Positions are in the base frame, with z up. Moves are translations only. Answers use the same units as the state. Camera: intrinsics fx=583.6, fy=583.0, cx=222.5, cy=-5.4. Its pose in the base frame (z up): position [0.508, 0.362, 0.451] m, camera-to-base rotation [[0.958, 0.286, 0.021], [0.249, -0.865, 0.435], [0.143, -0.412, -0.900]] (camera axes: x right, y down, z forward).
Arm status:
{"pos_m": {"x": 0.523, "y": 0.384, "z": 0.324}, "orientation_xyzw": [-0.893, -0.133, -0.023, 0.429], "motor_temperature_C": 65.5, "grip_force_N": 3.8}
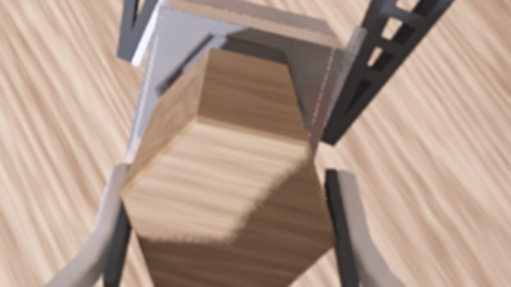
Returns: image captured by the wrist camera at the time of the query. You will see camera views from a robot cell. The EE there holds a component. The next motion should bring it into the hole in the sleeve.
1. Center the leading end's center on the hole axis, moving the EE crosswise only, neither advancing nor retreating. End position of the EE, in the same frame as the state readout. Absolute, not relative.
{"x": 0.523, "y": 0.384, "z": 0.324}
